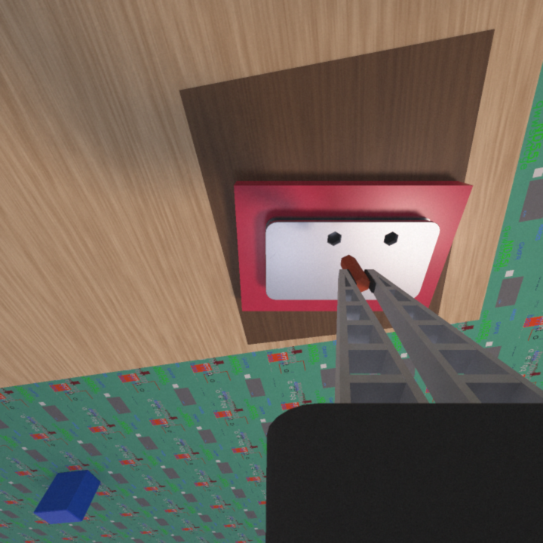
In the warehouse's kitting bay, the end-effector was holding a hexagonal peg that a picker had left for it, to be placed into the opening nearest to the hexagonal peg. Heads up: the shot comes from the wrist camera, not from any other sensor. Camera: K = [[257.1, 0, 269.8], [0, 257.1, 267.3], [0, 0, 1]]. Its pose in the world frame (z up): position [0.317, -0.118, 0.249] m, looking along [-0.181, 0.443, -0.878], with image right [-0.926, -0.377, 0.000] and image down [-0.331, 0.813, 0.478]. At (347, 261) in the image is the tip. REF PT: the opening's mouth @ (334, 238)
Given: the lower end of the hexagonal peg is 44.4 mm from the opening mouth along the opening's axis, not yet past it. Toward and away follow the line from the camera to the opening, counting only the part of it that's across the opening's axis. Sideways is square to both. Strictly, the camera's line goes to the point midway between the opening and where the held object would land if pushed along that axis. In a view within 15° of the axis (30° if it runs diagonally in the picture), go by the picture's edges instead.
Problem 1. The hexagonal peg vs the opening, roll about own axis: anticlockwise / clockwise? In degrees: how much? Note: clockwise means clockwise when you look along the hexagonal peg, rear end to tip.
0°
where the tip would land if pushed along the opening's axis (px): (334, 238)
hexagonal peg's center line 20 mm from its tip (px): (355, 275)
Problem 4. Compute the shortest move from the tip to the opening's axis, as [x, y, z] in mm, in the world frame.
[-0.3, 0.3, 0.0]
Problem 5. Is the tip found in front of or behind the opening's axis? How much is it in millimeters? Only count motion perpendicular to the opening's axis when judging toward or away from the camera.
0.4 mm in front
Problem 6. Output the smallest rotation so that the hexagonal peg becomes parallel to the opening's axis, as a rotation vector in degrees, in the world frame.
[0, 0, 0]
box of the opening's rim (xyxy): [327, 232, 341, 245]
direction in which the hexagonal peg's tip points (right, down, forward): [0.00, -0.48, 0.88]
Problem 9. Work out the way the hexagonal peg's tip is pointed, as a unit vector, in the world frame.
[0.00, -0.01, -1.00]
